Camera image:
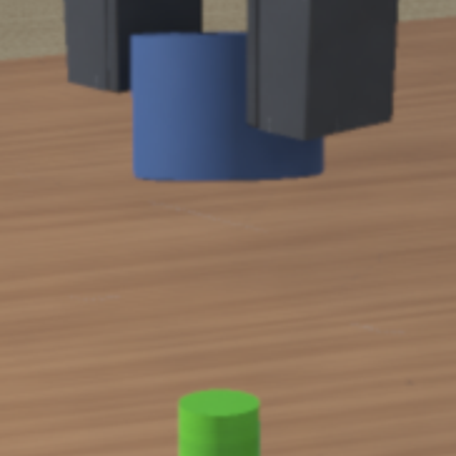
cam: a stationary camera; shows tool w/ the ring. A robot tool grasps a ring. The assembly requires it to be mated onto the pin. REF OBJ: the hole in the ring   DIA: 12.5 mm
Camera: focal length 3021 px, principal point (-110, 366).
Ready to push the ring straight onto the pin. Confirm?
No. Tilt the ring's upper end 10.7° closer to the camera, pivoting on its leading end. Move the ring 1.5 mm left and 1.5 mm farther from the camera. Then push it straight on.
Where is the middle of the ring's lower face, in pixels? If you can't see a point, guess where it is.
(228, 175)
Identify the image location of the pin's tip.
(219, 402)
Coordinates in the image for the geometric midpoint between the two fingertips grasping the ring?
(224, 100)
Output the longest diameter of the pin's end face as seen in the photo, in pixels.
81 px
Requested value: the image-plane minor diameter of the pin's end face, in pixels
26 px
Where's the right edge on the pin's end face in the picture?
(259, 402)
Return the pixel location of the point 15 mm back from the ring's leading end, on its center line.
(226, 61)
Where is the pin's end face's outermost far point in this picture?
(219, 389)
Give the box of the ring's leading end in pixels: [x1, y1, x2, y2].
[134, 169, 323, 182]
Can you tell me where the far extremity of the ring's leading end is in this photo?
(228, 169)
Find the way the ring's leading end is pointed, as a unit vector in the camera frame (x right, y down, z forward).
[0.03, 0.99, 0.13]
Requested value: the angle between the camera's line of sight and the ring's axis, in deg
86.2°
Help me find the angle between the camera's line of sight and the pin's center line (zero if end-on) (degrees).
71.2°
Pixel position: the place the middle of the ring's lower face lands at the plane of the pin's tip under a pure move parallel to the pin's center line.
(230, 406)
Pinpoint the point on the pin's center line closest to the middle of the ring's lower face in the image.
(216, 172)
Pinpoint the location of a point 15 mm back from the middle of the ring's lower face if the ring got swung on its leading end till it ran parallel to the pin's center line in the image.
(227, 64)
